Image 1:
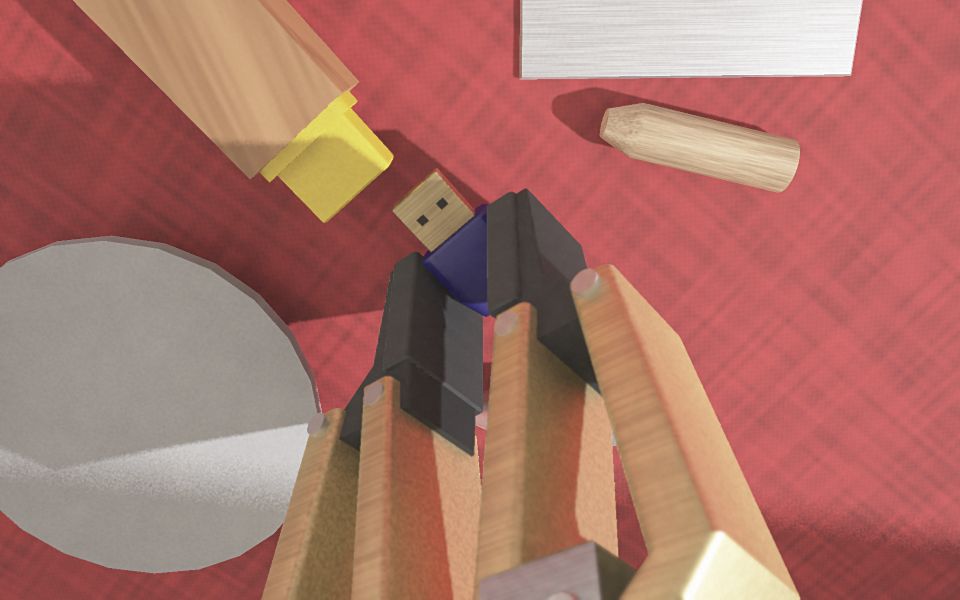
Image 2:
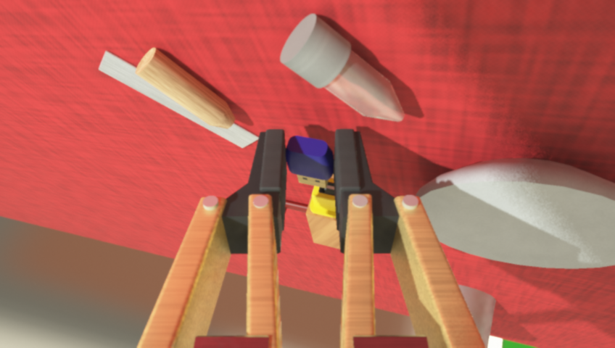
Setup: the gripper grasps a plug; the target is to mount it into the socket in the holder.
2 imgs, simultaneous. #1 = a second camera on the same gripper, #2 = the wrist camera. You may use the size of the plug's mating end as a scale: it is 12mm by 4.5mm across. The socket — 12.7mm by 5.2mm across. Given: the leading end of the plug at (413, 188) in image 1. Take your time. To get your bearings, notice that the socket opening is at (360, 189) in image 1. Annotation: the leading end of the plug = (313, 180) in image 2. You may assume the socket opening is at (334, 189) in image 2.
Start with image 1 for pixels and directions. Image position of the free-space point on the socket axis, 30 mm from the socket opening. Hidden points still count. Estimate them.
(458, 294)
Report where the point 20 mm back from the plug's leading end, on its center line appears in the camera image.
(479, 259)
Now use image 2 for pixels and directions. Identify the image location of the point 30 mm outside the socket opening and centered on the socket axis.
(331, 157)
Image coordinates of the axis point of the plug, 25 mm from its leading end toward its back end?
(308, 152)
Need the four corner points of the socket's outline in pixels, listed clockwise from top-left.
(322, 181), (350, 187), (347, 198), (318, 191)
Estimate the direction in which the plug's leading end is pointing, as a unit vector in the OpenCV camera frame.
[0.09, 0.43, 0.90]
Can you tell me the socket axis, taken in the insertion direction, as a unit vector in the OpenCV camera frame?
[0.09, 0.43, 0.90]
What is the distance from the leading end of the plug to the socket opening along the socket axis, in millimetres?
6.9 mm
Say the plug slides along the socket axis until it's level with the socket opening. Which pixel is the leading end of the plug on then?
(314, 187)
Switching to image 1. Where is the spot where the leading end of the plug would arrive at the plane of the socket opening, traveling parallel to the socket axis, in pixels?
(390, 162)
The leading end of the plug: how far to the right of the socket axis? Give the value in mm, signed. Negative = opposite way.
+8.1
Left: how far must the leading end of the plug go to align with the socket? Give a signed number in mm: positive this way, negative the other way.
+8.1
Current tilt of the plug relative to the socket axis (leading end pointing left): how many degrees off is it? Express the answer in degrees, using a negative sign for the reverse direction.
0
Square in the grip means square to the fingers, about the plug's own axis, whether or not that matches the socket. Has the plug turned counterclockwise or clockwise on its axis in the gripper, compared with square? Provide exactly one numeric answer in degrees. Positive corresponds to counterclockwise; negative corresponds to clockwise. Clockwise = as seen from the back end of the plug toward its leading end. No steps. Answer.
-15
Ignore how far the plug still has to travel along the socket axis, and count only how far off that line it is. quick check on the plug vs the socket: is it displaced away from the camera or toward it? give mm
toward the camera, 3.0 mm
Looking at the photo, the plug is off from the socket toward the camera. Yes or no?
Yes
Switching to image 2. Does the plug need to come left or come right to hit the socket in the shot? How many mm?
Right, 8.4 mm
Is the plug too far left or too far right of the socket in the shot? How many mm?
Left, 8.4 mm
